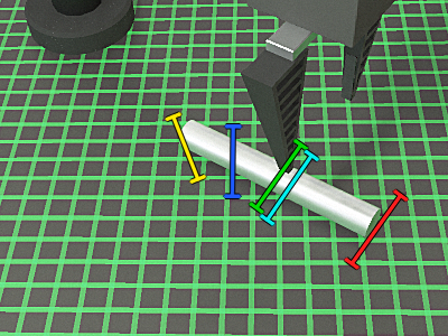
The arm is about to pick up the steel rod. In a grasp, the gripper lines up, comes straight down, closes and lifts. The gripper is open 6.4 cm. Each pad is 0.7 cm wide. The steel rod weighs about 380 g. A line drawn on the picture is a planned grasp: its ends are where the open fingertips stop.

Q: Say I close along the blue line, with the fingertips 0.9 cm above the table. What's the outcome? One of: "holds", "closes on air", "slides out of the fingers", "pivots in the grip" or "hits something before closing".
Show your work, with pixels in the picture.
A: Open fingertips: [232, 196] and [233, 126]
Way in: clear.
The fingers overlap it by 1.1 cm from their tips.
Width at the pads: 2.8 cm
Once gripped, the pads press on it about 25° from head-on.
Weight: about 380 g
Center of mass: [275, 175], 3.5 cm horizontally from the middle of where it's gripped
That's more twist than the pads can resist.
Answer: pivots in the grip
